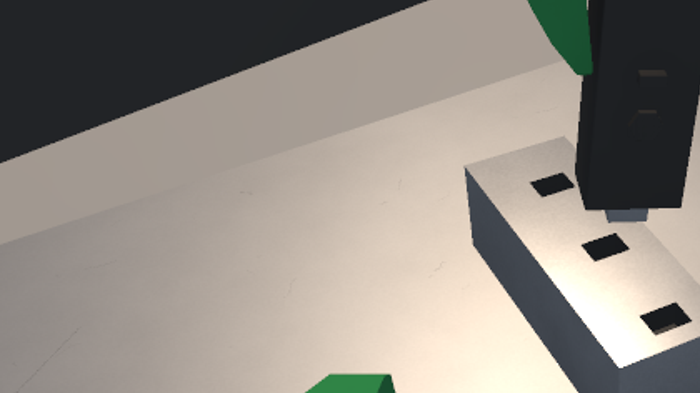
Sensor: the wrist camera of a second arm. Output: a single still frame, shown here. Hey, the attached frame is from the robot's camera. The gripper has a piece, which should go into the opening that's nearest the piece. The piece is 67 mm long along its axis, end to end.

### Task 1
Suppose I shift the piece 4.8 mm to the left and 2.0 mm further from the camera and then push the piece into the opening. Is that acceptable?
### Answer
Not yet. Tilt the piece's upper end 4.9° to the left and 2.8° nearer to the camera, pivoting on its leading end. Roll it 18.4° anticlockwise, as seen from its upper end. Then make that move, and slide it straight in.
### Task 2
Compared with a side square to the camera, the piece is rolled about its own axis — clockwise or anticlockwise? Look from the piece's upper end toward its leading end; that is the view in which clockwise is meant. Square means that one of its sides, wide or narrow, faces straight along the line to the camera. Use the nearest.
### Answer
Anticlockwise
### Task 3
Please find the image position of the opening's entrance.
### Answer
(605, 247)
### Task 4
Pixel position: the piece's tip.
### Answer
(624, 213)
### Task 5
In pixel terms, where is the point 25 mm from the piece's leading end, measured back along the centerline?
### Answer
(634, 127)
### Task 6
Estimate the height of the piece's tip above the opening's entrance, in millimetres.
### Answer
12.5
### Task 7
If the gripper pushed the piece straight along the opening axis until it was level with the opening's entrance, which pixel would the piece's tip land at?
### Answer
(623, 252)
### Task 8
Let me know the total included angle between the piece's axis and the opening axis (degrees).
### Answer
5.6
